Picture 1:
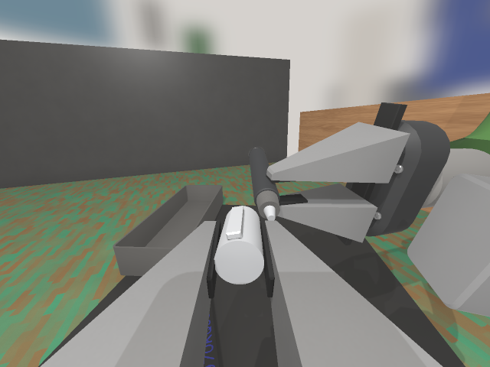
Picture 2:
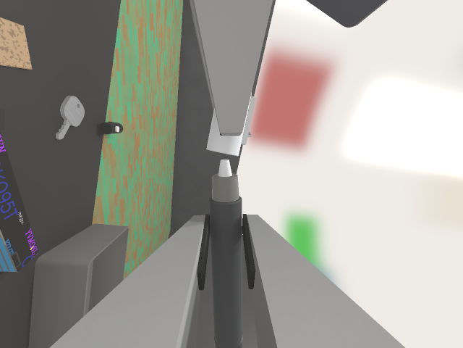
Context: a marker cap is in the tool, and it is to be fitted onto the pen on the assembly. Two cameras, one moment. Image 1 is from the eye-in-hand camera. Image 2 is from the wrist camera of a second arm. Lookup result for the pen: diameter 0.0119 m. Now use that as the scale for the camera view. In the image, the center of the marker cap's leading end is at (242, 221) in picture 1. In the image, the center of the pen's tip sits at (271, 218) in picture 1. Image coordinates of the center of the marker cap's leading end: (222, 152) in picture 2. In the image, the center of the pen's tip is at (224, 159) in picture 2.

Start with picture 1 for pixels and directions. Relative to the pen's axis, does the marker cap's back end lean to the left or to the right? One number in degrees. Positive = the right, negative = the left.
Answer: -1

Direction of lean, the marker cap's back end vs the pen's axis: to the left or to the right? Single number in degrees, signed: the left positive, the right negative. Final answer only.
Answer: +1

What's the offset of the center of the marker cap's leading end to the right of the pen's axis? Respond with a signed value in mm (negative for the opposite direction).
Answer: -13.6

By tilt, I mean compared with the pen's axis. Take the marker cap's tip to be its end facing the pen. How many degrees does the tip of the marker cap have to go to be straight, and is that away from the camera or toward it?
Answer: 13°, toward the camera

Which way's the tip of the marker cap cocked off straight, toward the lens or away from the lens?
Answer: Away
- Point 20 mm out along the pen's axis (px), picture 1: (278, 250)
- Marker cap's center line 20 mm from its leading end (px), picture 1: (240, 245)
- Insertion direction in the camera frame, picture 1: [-0.02, -0.46, 0.89]
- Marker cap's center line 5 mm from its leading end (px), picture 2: (224, 142)
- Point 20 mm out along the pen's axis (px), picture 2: (223, 110)
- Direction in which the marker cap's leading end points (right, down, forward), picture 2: [-0.21, 0.97, 0.12]
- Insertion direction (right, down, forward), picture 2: [0.01, 0.98, 0.19]
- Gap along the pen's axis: 1.9 mm
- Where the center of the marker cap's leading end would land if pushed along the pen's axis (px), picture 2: (222, 156)
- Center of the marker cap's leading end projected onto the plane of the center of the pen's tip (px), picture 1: (242, 219)
